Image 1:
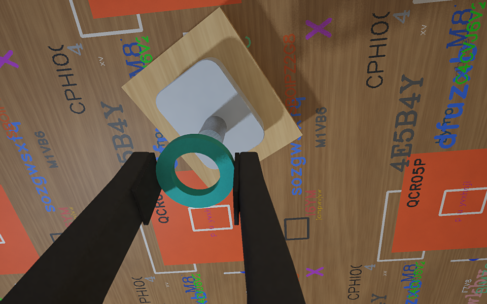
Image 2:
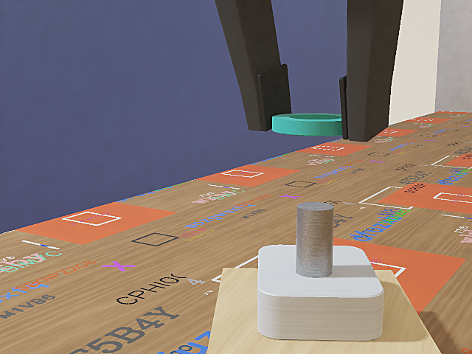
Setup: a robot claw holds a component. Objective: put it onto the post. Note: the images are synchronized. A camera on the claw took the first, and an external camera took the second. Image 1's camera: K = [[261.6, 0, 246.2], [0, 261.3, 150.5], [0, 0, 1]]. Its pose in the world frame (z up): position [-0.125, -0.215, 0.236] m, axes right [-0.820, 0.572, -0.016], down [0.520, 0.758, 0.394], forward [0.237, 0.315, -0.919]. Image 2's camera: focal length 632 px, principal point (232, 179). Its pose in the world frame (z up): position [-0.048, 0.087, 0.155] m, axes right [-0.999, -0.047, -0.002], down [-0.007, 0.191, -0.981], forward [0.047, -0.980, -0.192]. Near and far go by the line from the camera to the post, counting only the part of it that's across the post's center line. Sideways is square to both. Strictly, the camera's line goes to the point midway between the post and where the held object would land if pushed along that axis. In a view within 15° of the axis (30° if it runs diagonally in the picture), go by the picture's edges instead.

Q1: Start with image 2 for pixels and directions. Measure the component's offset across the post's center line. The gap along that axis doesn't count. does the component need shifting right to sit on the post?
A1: yes
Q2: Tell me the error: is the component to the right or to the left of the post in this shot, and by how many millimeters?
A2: To the left, 0.8 millimeters
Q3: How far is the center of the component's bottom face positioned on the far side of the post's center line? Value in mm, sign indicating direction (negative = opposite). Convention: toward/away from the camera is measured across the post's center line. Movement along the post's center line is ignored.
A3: -0.6
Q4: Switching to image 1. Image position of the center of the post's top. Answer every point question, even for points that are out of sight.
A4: (208, 142)
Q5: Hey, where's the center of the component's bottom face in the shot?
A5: (197, 169)
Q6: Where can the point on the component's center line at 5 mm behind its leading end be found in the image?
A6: (195, 174)
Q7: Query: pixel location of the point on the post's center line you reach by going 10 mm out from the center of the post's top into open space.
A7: (206, 149)
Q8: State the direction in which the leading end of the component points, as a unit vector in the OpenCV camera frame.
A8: [0.02, -0.39, 0.92]
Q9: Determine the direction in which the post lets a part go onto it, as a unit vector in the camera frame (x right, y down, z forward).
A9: [0.02, -0.39, 0.92]
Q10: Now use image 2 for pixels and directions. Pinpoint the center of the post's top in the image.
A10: (315, 206)
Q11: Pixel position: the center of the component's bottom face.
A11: (315, 130)
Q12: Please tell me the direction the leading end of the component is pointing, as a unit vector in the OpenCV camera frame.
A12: [0.00, 0.98, 0.19]
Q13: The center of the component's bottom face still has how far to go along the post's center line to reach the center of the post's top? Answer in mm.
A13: 33.0 mm
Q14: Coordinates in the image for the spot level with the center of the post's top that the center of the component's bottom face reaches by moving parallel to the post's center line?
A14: (313, 206)
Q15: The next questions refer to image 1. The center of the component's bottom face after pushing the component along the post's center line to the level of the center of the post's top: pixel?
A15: (208, 143)
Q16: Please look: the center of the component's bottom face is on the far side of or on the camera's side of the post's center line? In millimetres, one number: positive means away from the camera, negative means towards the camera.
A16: 1.0
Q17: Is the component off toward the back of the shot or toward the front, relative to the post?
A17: Toward the back
